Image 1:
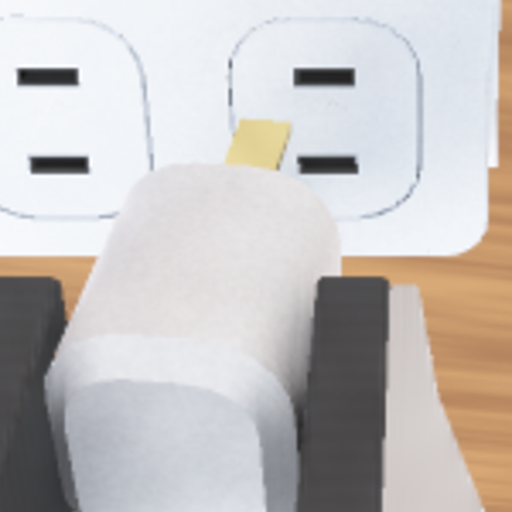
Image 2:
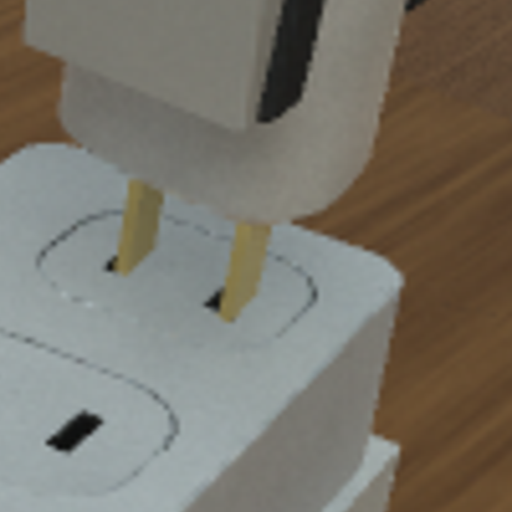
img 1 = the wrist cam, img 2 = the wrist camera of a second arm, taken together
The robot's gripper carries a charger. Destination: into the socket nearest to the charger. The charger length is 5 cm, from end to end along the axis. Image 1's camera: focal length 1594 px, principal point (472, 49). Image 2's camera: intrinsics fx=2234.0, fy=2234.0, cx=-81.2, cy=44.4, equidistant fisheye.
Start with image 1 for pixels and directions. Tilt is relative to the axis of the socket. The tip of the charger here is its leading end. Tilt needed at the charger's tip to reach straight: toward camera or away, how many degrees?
Away, 5°

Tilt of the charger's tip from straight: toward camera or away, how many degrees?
Toward, 5°

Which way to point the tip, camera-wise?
Away from the camera.

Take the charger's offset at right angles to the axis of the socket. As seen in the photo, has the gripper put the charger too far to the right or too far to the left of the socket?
It has put it too far to the left.

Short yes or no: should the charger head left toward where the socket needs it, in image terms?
No

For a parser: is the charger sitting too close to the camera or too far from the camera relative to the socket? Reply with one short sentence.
It is too far from the camera.

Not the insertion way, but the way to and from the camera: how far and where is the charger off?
5.0 mm too far from the camera

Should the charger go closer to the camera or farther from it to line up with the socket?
Closer

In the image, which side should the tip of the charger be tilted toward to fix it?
Left

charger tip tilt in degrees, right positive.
6
